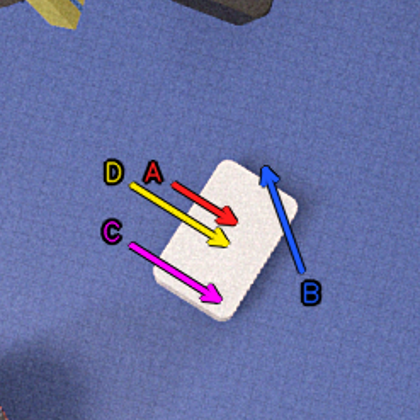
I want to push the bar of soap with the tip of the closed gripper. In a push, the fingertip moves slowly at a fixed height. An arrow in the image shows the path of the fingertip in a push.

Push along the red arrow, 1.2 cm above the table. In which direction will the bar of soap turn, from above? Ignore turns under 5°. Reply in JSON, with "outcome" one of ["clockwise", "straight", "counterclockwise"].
{"outcome": "clockwise"}
